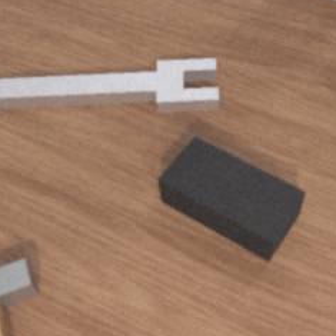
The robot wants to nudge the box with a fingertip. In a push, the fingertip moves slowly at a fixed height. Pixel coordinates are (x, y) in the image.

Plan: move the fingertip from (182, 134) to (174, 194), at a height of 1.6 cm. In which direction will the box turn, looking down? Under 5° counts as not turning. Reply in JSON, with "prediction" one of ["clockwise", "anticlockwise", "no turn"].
{"prediction": "anticlockwise"}
